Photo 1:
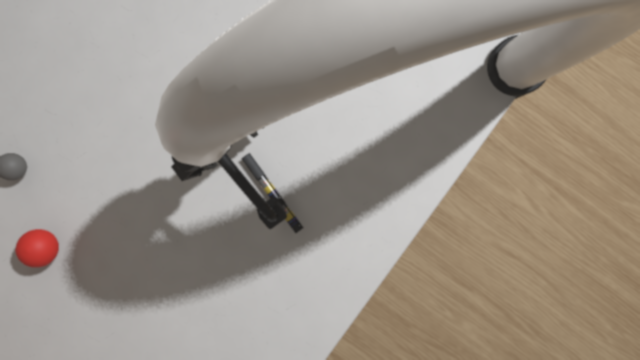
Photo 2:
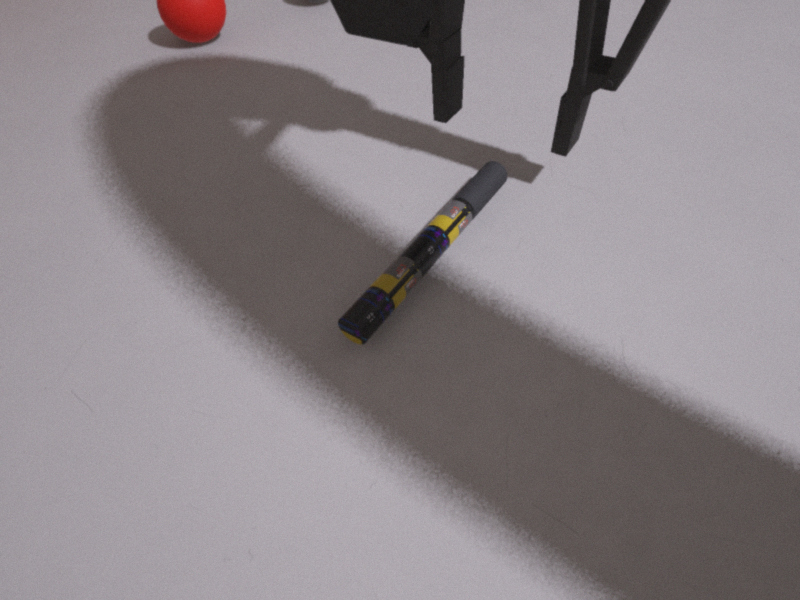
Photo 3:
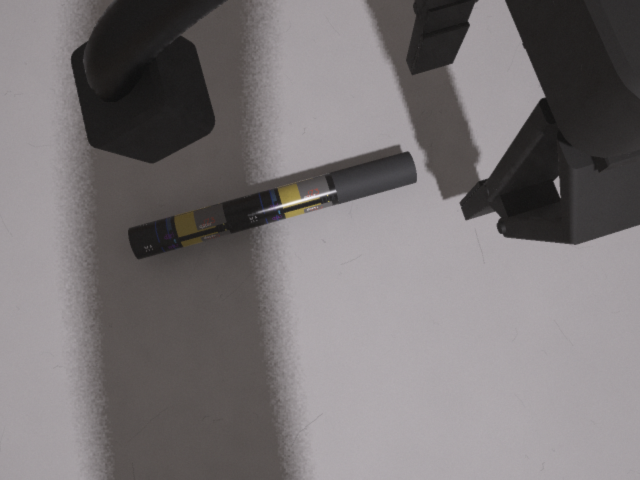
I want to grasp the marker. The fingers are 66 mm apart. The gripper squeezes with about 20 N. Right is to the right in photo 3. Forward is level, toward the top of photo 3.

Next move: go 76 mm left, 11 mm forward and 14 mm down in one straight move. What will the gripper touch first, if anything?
The marker
